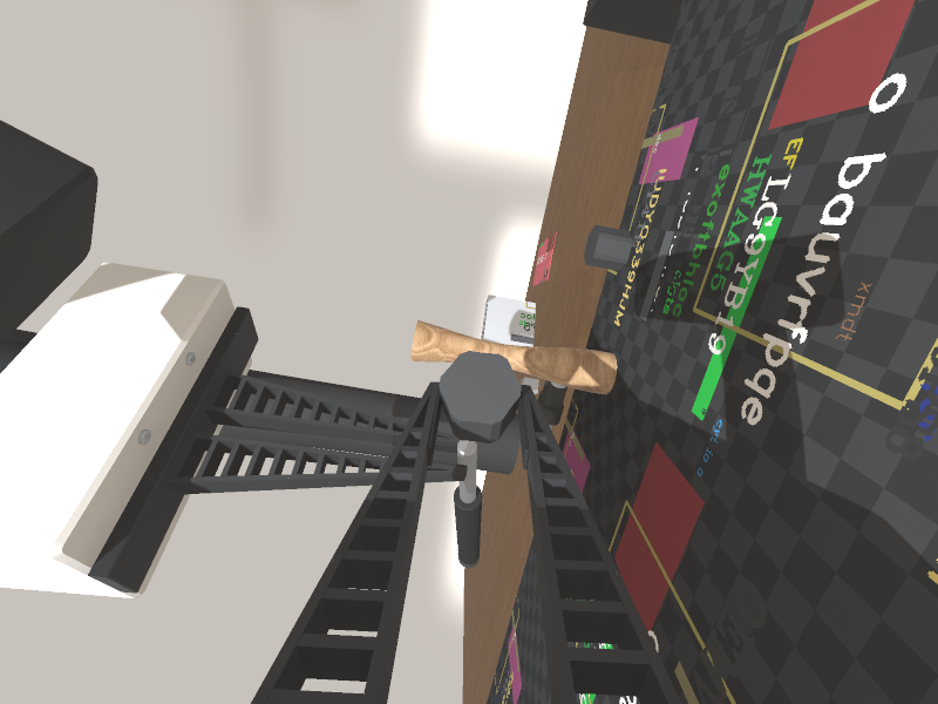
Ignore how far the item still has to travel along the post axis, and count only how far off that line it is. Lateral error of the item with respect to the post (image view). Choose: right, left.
Right
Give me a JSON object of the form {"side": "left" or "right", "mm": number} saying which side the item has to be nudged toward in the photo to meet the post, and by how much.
{"side": "left", "mm": 4.5}
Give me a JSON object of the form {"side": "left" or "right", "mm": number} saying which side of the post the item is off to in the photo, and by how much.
{"side": "right", "mm": 4.5}
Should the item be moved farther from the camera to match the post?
Yes
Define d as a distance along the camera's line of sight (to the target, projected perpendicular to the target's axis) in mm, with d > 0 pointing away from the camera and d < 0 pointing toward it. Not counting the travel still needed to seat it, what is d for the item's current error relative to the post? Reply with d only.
-2.3
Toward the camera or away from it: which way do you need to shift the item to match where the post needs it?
Away
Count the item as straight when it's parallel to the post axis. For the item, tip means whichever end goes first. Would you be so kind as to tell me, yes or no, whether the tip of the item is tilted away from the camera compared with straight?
Yes
